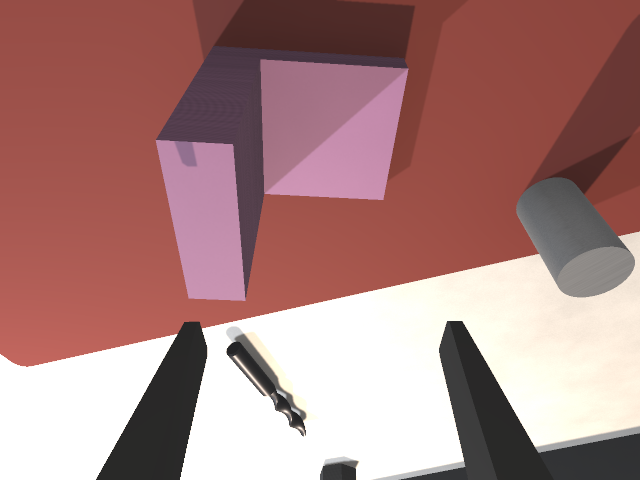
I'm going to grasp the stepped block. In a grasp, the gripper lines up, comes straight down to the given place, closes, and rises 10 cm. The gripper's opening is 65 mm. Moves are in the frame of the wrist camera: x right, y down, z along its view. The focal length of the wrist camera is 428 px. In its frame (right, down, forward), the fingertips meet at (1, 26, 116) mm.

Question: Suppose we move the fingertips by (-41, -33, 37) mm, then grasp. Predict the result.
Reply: It's held firmly, and lifts cleanly.

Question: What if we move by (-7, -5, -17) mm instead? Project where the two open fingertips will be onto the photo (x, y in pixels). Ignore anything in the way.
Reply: (153, 329) and (433, 328)

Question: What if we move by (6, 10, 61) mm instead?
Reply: (257, 327) and (414, 326)
